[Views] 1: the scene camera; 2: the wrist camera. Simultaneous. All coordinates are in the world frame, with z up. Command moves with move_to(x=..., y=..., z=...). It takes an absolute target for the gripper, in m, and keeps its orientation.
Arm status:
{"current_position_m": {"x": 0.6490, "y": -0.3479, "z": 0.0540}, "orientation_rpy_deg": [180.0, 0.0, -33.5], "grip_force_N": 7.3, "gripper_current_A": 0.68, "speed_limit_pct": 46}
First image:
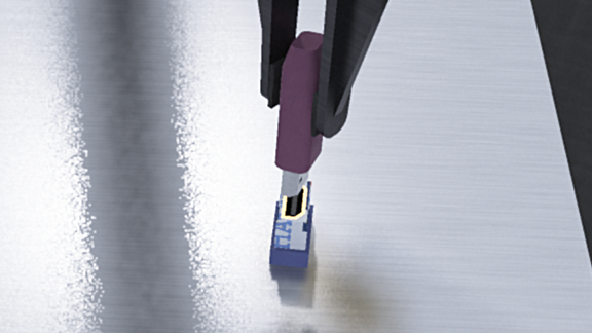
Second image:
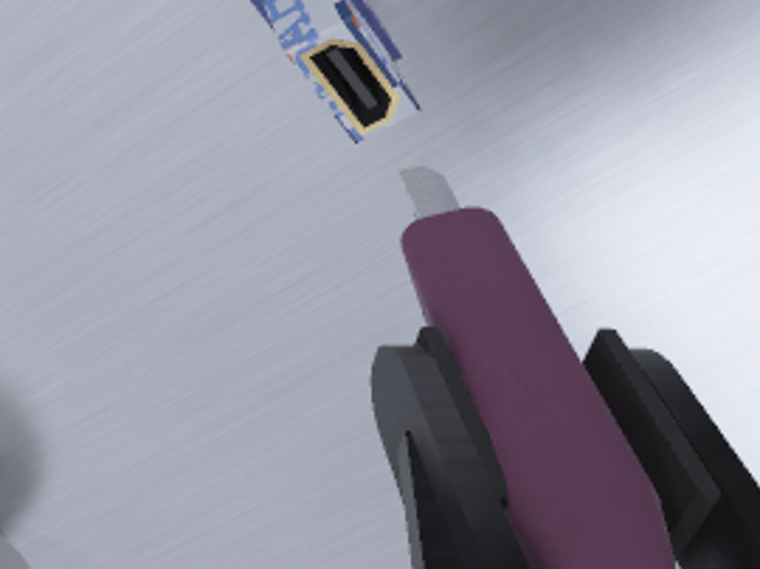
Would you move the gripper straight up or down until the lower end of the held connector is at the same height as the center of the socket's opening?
move_to(x=0.6490, y=-0.3479, z=0.0396)
